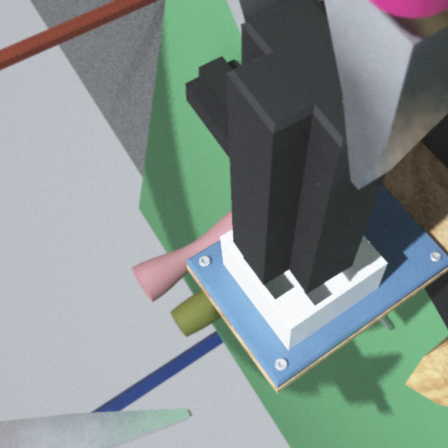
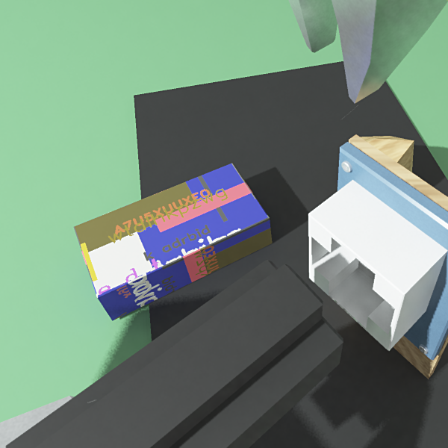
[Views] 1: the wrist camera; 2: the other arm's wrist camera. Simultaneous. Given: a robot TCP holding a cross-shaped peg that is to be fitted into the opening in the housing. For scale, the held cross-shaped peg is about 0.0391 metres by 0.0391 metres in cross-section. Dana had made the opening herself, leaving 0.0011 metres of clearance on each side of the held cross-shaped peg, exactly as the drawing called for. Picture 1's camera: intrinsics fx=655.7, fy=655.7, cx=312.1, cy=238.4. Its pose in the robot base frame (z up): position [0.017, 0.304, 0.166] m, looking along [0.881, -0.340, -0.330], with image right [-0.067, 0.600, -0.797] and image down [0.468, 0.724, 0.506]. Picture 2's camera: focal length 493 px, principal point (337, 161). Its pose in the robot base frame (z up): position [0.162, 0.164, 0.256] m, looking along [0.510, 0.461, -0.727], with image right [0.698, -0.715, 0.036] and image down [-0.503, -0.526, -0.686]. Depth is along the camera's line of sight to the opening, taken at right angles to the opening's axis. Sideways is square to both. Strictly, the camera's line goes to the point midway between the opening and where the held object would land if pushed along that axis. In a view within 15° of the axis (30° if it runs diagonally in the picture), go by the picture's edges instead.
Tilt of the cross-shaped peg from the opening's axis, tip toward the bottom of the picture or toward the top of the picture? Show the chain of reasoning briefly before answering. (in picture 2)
Tip at (305, 308)
50 mm back along its center line: (176, 413)
If it were straight, that would be at (181, 419)
The difference has a component of 7.9 px toward the top of the picture
At about 3.44 px/mm, that's 7.9 / 3.44 = 2.3 mm
Its back end leans asin(2.3 / 50) = 3° that way, so its tip points toward the bottom of the picture
Answer: Down
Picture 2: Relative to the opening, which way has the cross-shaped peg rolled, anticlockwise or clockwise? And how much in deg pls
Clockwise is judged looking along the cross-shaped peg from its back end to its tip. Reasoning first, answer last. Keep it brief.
Across its tip, its midline runs from (272, 273) to (341, 348)
Matched to the opening, that would run from (272, 273) to (341, 347)
So it's rolled about 2° clockwise
Answer: 2 degrees clockwise
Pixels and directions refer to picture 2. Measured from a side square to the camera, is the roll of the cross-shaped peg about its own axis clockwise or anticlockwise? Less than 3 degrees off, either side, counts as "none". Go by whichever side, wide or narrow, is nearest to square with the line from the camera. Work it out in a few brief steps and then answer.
Across its tip, its midline runs from (272, 273) to (341, 348)
Square to the camera, that would run from (273, 266) to (338, 353)
So it's rolled about 19° anticlockwise
Answer: Anticlockwise
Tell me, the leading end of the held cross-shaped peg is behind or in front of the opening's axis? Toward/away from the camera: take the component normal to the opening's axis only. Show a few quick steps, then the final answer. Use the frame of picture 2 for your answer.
Picture 2: tip at (305, 308), opening at (349, 285)
Picture 1: tip at (296, 236), opening at (304, 249)
Let g be the gap along the axis, d the offset away from picture 2's camera, and s the offset downward in picture 2
s ≈ -4.3 mm
In picture 2 it looks 16.8 mm out along the axis: 0.92 g + 0.39 d = 16.8
In picture 1 it looks -3.1 mm across the axis (right is positive): 0.92 d - 0.39 s = -3.1
Solving: g = 20.5 mm, d = -5.2 mm
Answer: In front
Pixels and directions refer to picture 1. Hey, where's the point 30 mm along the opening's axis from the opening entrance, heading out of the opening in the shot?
(308, 208)
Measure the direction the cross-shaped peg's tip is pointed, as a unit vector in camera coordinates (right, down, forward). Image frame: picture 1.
[-0.09, 0.43, 0.90]
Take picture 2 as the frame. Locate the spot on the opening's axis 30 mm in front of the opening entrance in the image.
(289, 340)
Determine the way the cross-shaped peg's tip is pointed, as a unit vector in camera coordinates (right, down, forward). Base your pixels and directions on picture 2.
[0.73, -0.47, 0.49]
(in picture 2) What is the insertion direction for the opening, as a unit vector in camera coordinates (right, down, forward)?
[0.70, -0.50, 0.51]
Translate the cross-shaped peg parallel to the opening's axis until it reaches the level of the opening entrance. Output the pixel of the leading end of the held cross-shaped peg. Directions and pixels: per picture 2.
(345, 272)
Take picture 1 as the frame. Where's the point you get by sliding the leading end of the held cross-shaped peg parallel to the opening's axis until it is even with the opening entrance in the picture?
(293, 262)
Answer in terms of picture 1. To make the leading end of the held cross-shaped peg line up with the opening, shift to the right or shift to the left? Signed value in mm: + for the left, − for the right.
-3.2
